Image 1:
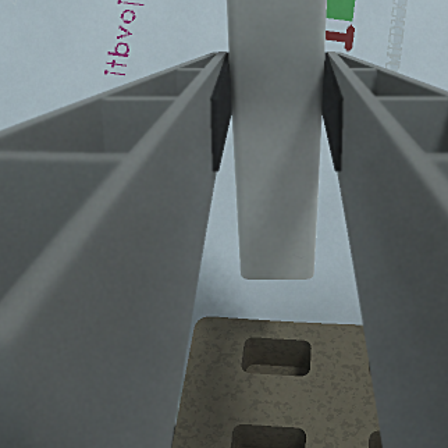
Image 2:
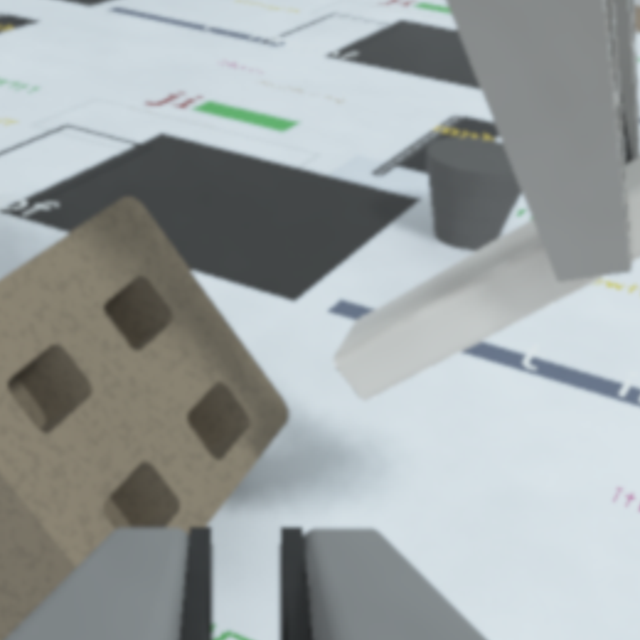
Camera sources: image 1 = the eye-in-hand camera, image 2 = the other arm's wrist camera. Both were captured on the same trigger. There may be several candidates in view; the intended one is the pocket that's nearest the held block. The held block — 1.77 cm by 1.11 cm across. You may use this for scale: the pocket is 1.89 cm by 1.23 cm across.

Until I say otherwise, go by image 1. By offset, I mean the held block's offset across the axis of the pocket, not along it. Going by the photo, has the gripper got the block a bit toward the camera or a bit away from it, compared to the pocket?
A bit away from the camera, 3 mm.

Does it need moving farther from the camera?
No.

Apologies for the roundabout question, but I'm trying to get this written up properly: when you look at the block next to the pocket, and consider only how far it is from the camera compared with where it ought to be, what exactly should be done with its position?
Move it closer to the camera

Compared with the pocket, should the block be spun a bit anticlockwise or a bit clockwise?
clockwise

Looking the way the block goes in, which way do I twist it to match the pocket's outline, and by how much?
Clockwise, 4°

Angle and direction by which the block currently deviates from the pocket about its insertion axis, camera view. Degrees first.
4° counterclockwise
